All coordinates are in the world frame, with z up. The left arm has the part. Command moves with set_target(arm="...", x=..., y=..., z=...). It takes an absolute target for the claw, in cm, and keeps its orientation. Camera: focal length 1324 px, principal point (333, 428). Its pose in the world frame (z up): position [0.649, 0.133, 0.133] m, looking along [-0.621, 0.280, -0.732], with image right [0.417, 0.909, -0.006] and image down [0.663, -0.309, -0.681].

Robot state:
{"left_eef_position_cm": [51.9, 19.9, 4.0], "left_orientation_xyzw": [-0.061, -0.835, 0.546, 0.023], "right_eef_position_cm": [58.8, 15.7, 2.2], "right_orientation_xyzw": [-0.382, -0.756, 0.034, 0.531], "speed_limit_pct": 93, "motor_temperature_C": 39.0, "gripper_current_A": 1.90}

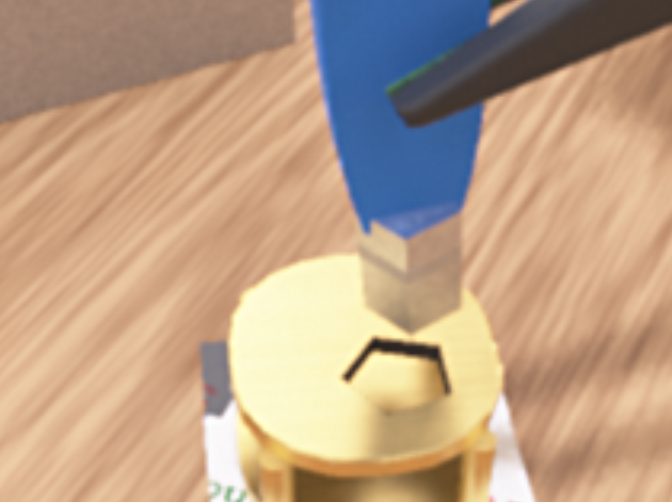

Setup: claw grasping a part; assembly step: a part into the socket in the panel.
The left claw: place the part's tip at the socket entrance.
set_target(arm="left", x=52.4, y=19.4, z=3.1)
